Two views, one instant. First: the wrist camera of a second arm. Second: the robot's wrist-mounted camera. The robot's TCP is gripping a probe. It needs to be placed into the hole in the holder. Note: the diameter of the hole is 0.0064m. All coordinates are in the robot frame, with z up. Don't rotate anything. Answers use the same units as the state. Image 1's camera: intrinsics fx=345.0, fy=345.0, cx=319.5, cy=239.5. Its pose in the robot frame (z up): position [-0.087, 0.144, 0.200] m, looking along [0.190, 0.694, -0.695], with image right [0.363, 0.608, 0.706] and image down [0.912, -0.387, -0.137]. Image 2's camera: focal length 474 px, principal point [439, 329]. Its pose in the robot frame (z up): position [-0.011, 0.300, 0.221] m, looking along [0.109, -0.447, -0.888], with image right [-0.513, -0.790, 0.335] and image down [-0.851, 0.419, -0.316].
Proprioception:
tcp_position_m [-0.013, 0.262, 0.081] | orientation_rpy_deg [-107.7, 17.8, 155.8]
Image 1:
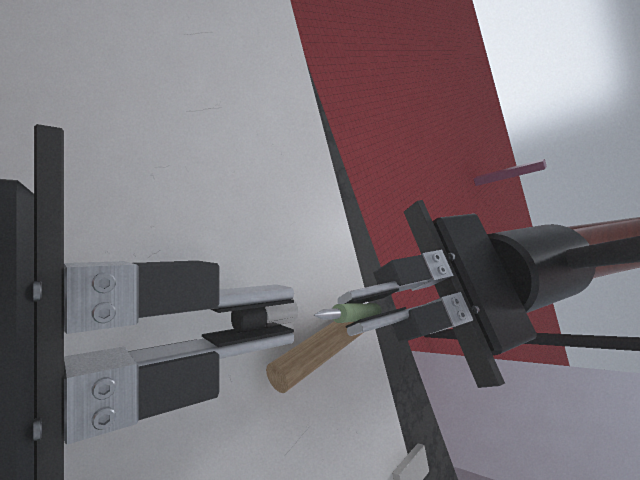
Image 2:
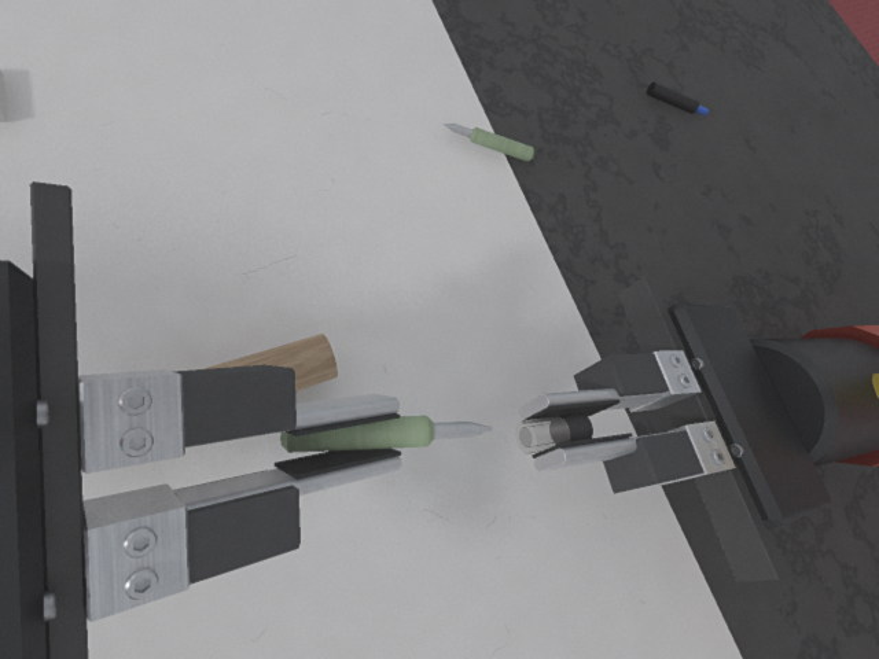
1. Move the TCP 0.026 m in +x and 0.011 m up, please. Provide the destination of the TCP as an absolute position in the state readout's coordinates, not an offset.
[0.013, 0.262, 0.092]

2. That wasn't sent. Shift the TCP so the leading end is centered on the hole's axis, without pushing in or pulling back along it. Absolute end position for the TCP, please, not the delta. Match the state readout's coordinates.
[-0.017, 0.264, 0.081]
